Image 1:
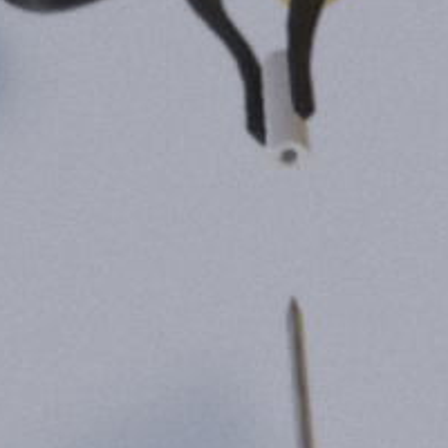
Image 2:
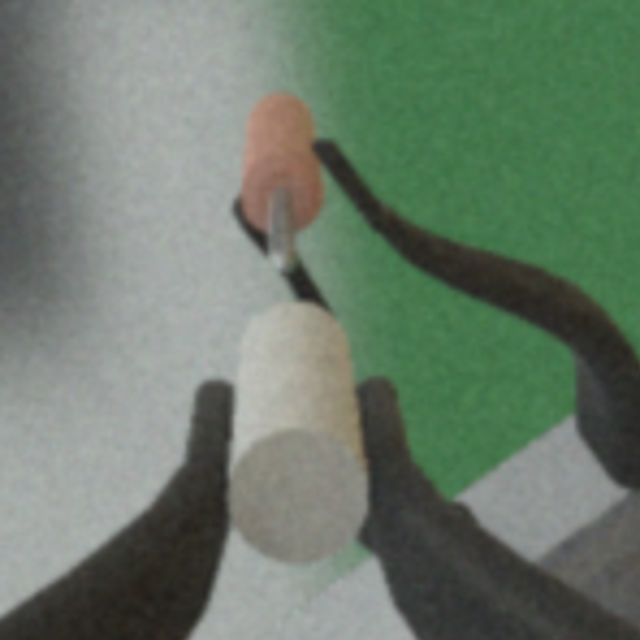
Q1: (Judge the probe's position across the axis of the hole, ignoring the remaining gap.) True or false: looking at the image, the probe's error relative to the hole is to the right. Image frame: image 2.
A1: False
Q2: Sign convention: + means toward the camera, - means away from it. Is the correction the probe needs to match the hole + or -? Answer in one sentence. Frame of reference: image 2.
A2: The correction is +.
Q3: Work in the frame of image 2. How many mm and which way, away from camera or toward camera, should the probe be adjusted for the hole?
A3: 2.1 mm toward the camera.
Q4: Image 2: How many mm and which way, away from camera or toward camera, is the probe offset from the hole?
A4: 2.1 mm away from the camera.
